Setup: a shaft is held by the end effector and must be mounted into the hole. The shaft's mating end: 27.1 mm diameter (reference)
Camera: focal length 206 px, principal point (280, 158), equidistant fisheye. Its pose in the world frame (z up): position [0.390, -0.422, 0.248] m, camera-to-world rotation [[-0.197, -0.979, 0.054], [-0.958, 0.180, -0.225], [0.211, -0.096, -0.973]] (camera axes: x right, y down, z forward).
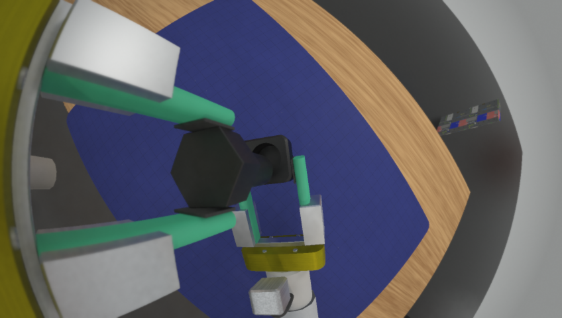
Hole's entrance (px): (265, 158)
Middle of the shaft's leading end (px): (257, 170)
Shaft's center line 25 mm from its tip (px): (246, 169)
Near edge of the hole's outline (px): (280, 160)
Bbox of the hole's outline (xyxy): [250, 142, 280, 174]
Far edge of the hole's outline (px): (250, 156)
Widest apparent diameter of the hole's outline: 32 px
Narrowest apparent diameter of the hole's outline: 30 px
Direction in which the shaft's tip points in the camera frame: [0.21, 0.06, 0.97]
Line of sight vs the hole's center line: 17°
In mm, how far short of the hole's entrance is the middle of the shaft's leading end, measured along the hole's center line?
Hard to tell at this size: probably 5 to 26 mm. A closer look would settle it.
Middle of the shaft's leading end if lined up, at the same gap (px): (259, 157)
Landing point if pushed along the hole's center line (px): (264, 170)
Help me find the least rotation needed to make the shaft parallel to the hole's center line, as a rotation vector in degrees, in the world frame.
[0, 0, 0]
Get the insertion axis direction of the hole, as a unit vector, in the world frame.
[-0.05, -0.41, -0.91]
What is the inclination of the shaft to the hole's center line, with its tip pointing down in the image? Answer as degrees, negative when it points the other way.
0
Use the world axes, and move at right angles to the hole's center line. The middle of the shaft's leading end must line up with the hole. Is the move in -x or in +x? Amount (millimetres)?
11 mm +x
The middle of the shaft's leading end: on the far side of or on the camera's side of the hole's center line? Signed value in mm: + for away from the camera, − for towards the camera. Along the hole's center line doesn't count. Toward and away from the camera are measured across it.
0
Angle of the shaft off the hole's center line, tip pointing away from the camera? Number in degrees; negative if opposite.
0
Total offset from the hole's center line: 11 mm
